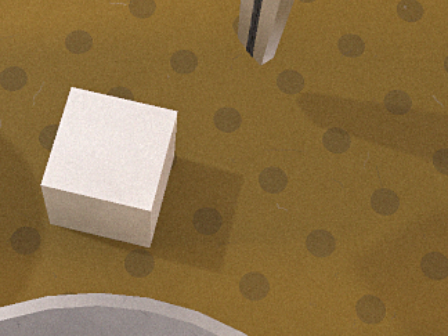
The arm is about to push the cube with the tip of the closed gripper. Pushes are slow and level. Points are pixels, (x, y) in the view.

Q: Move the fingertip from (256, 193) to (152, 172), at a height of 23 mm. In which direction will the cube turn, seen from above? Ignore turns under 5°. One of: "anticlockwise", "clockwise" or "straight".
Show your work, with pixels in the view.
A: In the view, it goes mostly left.
The center of mass is at (111, 169). Projected to the push's height, it's at (111, 160).
The push's line passes through the center of mass.
Pushing left, through the center of mass, slides it with almost no turn.
Answer: straight
